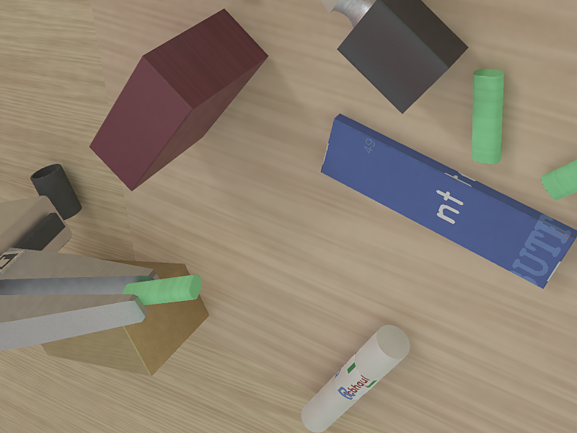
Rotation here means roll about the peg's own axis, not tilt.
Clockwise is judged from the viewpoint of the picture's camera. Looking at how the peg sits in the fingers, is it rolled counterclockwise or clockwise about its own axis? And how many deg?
counterclockwise, 10.6°
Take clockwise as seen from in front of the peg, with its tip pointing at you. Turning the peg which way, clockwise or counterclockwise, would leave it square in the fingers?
clockwise
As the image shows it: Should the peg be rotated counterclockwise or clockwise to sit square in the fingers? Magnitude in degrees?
clockwise, 10.6°
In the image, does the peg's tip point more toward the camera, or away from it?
toward
